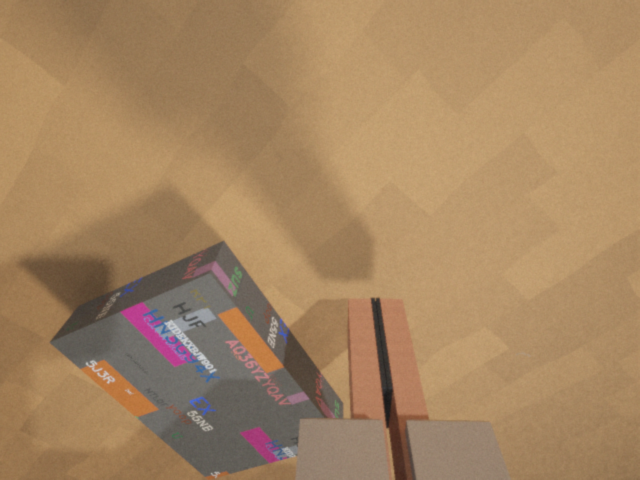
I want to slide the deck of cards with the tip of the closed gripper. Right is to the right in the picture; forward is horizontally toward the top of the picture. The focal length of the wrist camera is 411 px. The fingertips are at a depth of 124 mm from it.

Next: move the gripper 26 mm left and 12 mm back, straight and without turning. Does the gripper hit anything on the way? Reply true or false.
true

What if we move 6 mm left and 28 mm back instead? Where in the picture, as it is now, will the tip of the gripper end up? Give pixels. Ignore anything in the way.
[349, 379]
